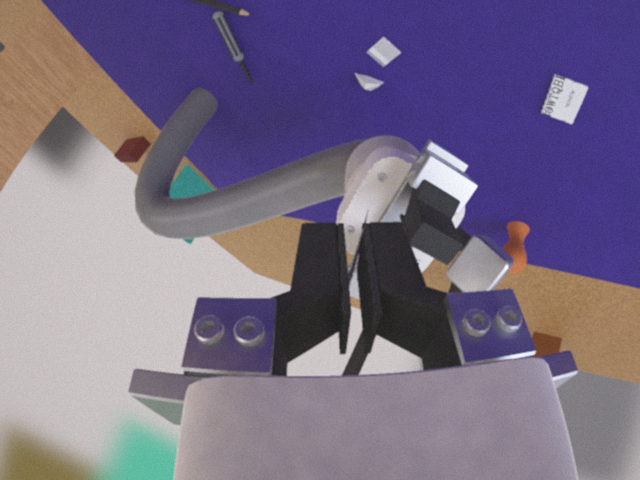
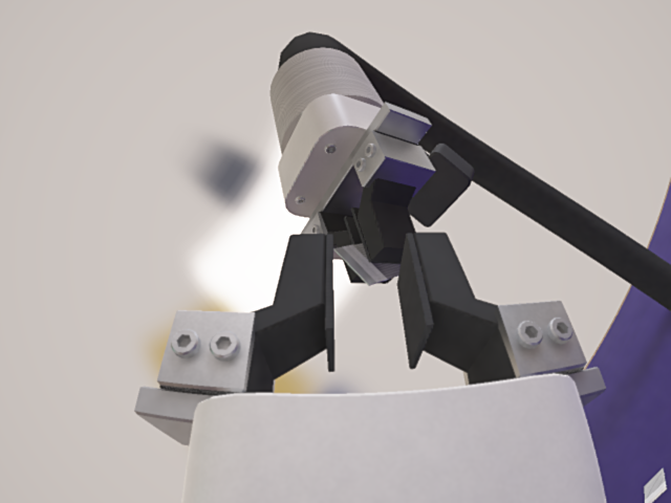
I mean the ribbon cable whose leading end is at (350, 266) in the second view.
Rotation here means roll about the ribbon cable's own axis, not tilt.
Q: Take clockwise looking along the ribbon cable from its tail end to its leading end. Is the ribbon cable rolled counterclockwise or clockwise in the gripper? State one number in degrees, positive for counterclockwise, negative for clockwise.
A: -18

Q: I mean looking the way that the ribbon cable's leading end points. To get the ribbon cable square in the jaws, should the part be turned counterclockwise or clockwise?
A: counterclockwise
